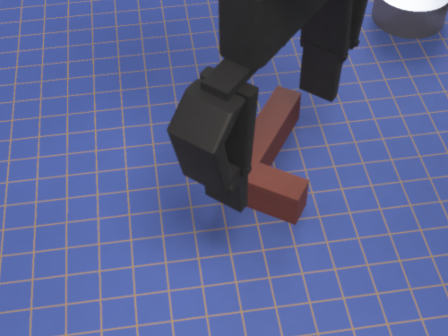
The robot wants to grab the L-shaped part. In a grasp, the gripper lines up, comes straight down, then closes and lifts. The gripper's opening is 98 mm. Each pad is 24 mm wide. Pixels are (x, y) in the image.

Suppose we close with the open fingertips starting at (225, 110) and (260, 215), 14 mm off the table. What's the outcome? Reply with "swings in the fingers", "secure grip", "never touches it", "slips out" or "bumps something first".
slips out
